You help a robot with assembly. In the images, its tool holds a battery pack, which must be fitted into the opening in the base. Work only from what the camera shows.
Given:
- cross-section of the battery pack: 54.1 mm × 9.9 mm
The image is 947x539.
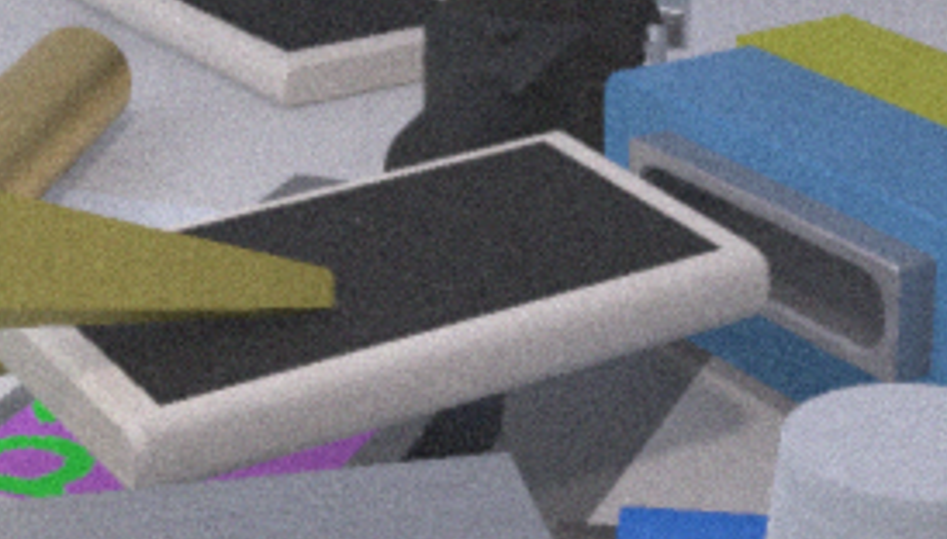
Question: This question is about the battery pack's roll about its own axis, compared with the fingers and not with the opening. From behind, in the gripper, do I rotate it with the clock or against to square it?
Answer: against
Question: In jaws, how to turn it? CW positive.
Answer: -31°
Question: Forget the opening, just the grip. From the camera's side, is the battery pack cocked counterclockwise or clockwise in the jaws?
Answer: clockwise
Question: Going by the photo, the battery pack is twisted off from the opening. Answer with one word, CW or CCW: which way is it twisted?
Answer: CW
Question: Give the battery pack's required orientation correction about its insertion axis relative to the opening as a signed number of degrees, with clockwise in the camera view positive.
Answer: -2°
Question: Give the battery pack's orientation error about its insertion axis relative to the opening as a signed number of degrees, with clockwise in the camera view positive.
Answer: 2°
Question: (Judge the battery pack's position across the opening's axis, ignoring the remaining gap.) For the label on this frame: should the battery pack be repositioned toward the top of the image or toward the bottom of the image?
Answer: Bottom
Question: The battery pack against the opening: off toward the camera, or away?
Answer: away
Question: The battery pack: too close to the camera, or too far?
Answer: Too far
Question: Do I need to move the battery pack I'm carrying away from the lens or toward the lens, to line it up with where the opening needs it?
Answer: I need to move it toward the lens.
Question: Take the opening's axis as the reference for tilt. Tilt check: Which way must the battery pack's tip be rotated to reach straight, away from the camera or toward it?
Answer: The tip must be rotated 2° away from the camera.
